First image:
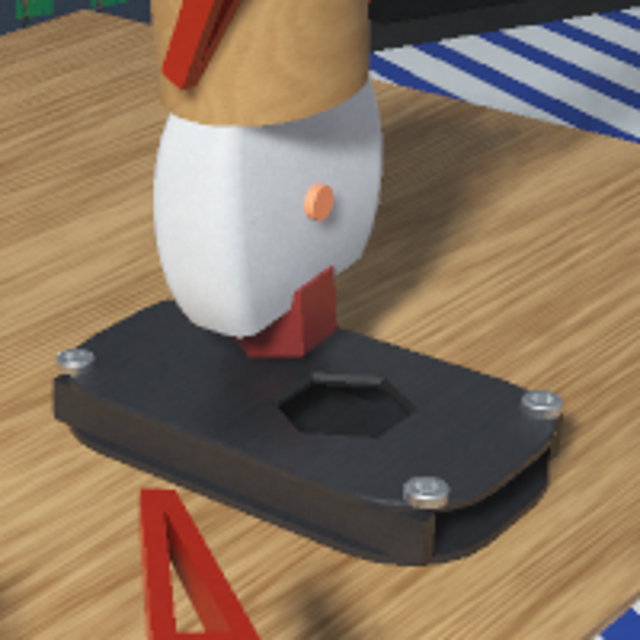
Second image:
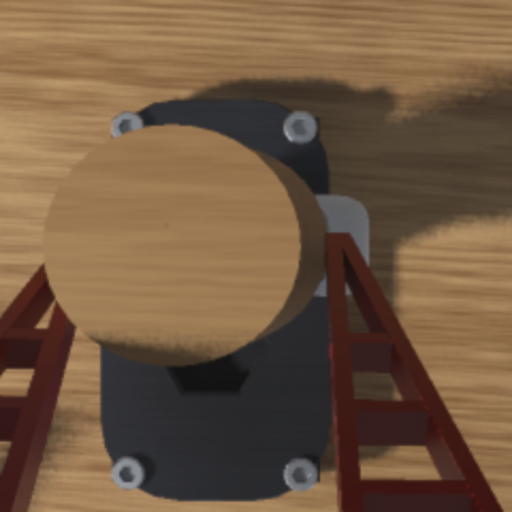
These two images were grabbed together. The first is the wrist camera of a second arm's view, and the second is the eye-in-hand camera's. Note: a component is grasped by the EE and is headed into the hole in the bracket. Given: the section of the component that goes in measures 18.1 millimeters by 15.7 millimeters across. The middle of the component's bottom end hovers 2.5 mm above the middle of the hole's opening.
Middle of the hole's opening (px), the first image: (343, 404)
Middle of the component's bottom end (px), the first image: (280, 332)
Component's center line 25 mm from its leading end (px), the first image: (271, 192)
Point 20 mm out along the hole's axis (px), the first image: (349, 284)
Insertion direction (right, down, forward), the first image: [0.04, 0.87, 0.50]
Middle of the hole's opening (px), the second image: (211, 344)
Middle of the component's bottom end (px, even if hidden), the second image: (264, 243)
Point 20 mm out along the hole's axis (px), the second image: (200, 357)
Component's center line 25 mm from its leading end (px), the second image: (241, 244)
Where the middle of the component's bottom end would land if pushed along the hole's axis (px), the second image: (265, 243)
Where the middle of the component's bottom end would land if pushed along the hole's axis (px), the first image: (280, 346)
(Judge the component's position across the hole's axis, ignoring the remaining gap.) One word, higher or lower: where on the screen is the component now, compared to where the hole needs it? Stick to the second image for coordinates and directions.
higher
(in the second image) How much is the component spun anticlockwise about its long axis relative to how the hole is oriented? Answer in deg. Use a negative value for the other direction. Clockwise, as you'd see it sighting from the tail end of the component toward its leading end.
-1
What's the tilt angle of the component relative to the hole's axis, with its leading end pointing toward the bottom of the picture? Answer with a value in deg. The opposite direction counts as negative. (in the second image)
+1
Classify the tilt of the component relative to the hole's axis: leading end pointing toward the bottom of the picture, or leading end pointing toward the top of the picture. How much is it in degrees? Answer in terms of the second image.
1° down
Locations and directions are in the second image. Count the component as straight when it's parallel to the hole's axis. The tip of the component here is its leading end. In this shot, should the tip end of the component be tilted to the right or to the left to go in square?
It should be tilted to the left.
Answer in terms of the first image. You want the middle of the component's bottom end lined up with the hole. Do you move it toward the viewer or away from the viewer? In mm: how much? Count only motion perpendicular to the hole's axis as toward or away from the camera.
19.0 mm toward
